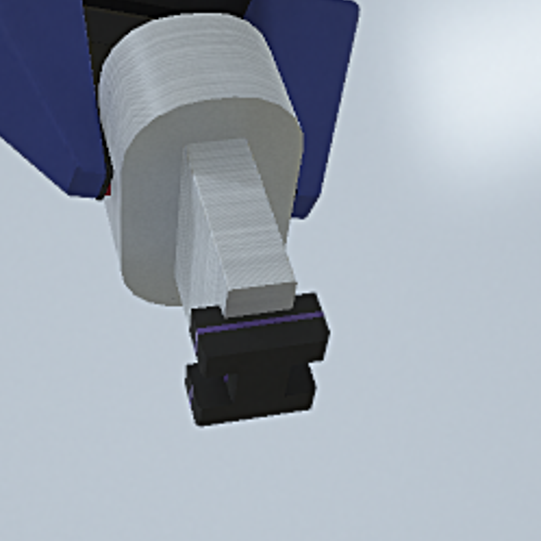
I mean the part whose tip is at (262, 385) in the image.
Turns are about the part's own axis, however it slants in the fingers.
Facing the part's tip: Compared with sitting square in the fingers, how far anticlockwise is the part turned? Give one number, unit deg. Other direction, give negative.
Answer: 18

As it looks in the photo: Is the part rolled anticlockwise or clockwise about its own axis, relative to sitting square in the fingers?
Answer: anticlockwise

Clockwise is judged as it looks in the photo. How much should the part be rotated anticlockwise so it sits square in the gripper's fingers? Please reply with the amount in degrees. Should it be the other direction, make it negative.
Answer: -18

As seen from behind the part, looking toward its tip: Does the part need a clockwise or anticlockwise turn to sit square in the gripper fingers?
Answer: anticlockwise
